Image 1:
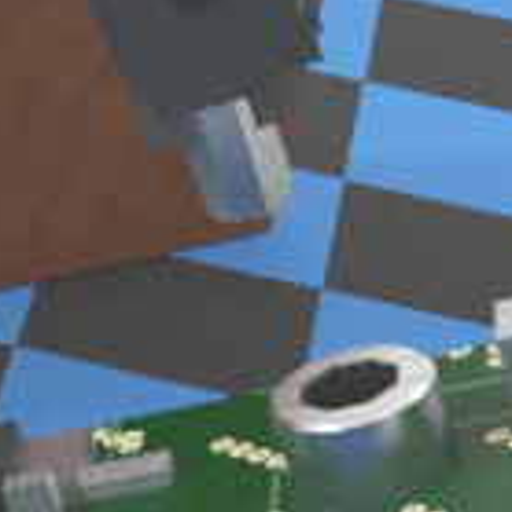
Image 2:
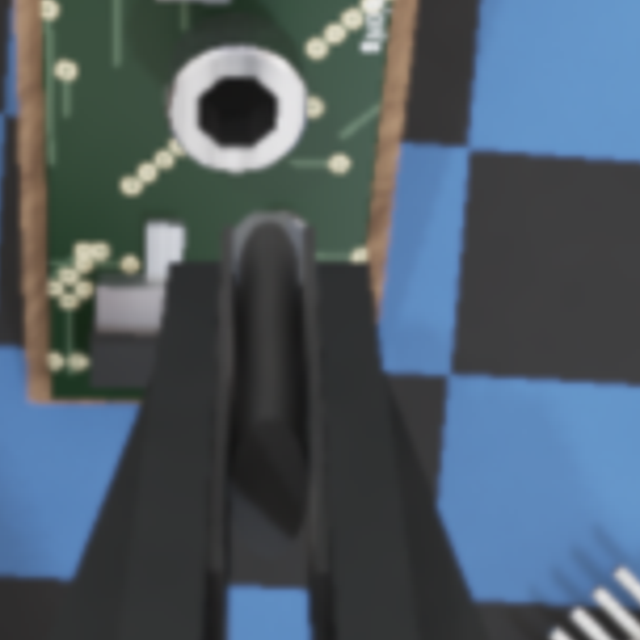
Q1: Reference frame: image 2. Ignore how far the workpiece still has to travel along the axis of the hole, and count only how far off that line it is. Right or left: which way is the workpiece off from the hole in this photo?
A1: It's off to the right.
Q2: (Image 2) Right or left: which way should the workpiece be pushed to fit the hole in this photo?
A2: It should be pushed to the left.
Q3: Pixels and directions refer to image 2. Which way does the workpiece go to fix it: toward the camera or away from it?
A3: Toward the camera, 2.7 mm.
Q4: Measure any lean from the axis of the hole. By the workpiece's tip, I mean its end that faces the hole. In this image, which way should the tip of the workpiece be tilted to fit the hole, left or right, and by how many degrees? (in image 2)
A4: Left, 3 degrees
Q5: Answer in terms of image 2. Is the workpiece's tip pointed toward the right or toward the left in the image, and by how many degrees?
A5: Toward the right, 3°
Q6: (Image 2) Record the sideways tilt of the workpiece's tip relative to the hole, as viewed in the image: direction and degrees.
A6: Right, 3°
